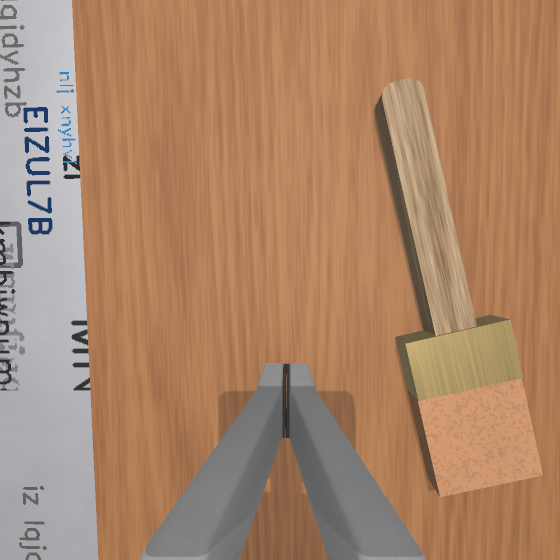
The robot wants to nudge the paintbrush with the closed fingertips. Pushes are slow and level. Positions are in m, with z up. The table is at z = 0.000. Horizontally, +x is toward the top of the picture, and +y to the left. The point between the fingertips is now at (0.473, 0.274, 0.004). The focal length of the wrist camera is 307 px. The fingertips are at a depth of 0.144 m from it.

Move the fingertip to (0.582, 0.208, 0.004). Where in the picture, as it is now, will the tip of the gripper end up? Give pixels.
(433, 150)

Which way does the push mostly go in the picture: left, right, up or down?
up

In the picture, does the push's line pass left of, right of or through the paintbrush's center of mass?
Left of it

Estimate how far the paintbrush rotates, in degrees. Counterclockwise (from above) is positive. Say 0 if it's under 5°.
-15
